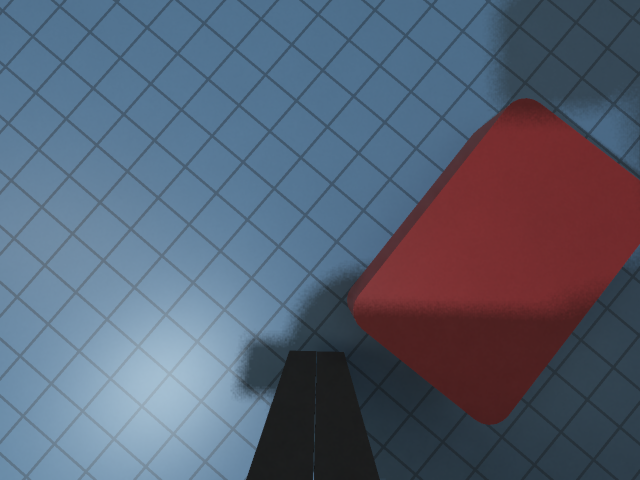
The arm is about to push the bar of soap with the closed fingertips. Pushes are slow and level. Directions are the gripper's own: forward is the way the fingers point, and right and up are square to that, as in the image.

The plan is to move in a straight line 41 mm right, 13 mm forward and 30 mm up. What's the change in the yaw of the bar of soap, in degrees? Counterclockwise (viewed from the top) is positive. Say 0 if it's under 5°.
-8

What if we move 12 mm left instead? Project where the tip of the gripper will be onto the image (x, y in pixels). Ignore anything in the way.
(277, 363)
